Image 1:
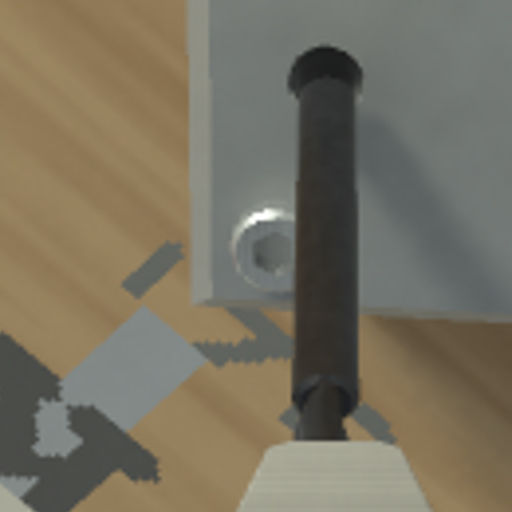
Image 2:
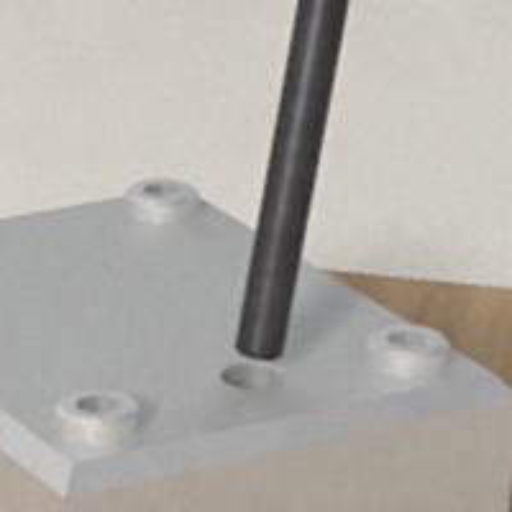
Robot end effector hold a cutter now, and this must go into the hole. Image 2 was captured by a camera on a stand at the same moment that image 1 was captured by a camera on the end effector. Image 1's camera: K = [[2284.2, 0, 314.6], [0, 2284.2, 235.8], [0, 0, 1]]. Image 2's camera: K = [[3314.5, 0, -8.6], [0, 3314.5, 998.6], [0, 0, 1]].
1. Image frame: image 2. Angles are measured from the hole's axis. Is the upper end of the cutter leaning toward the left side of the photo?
No

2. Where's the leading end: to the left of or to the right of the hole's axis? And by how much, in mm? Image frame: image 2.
0.2 mm right

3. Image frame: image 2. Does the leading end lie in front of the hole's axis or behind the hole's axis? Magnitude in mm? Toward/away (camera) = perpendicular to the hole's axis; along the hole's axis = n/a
0.3 mm behind

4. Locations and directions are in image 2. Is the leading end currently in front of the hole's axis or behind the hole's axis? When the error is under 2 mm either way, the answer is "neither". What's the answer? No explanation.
neither

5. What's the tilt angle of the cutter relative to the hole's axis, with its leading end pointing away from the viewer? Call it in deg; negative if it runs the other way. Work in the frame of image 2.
-11

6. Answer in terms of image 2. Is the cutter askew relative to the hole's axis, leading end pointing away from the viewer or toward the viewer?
Toward

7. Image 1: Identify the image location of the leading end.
[327, 97]

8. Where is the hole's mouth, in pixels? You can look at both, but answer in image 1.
[326, 82]

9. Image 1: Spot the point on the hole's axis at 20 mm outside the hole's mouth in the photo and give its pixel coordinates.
[290, 246]

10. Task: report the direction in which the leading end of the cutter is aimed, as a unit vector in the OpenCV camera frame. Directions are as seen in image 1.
[0.01, -0.64, 0.77]

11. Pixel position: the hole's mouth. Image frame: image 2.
[253, 376]

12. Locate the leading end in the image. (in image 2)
[257, 355]

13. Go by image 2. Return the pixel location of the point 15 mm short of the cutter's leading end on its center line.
[300, 125]

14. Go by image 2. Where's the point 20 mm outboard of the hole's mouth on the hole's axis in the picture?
[269, 77]

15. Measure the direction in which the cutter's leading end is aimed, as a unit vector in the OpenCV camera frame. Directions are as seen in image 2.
[-0.15, 0.91, 0.39]

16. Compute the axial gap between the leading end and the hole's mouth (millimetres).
1.3

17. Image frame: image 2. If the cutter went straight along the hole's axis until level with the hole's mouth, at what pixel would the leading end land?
[256, 374]

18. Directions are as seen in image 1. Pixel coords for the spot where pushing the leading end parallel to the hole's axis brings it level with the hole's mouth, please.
[329, 88]

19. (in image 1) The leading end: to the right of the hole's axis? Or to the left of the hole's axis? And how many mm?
0.2 mm right
